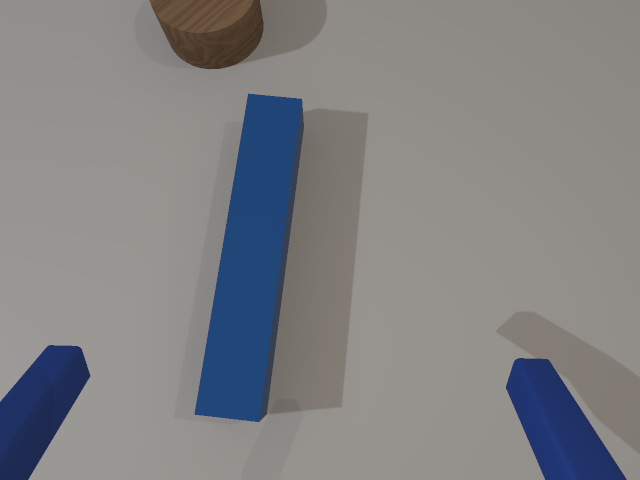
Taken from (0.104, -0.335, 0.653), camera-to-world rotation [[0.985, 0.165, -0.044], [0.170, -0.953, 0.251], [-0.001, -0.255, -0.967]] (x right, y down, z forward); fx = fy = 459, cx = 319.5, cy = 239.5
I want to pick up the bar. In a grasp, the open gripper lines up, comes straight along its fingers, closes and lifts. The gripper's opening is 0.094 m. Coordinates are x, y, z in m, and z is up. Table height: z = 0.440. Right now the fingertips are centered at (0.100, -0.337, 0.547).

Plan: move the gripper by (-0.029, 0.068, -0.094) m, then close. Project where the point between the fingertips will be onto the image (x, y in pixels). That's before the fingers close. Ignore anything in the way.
(272, 202)

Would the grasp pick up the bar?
Yes.

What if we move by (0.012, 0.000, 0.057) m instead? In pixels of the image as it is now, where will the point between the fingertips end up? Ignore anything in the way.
(388, 398)

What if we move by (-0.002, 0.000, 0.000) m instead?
(289, 367)

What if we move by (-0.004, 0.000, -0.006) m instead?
(280, 364)

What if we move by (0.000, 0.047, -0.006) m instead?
(331, 184)

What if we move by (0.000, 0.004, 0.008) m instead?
(298, 350)

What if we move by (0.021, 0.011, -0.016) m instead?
(387, 339)

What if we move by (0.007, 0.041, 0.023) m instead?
(363, 160)
